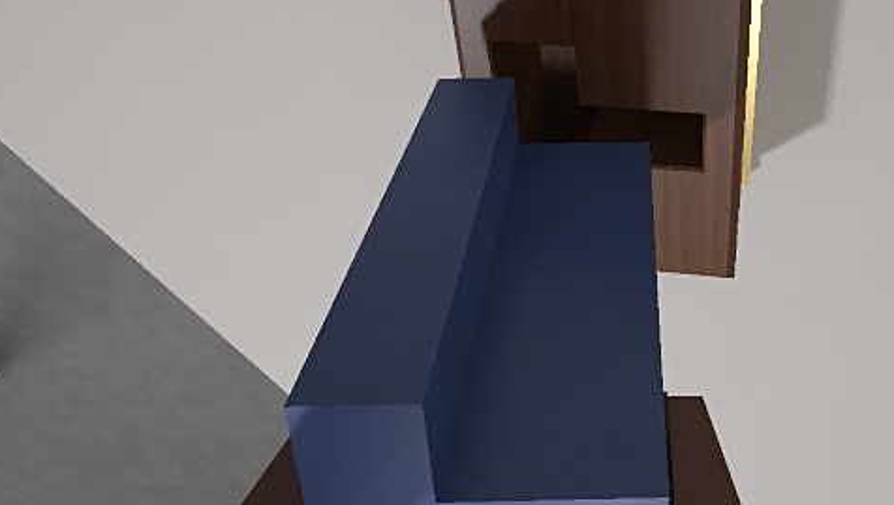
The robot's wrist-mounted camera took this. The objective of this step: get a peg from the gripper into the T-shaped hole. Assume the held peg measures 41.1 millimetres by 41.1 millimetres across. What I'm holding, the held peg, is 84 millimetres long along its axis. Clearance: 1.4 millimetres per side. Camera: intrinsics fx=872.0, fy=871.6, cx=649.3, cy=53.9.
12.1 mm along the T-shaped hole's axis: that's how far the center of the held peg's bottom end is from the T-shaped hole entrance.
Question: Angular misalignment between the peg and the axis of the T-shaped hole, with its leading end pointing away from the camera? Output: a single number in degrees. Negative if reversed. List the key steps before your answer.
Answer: If it were straight, the peg would be seen about 43° from end-on
It's seen about 31° from end-on
Its back end leans 43 - 31 = 12° toward the camera, so its leading end points away from the camera
So: 12
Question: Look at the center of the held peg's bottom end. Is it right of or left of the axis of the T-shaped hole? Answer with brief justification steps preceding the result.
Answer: Leading end at (549, 168), T-shaped hole at (600, 135)
Gap along the axis ≈ 12.1 mm
Pushed straight in, it lands at (562, 132)
Its miss has a component of 37.4 px left
Scale that way ≈ 4.64 px/mm
Offset = 37.4 / 4.64 = 8.1 mm
So: left
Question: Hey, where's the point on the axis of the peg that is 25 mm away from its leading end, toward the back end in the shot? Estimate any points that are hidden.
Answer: (538, 240)
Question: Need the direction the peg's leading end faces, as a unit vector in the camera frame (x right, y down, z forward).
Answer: [-0.03, -0.39, 0.92]
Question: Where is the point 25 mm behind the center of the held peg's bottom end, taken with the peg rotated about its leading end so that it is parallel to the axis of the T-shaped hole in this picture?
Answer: (517, 258)
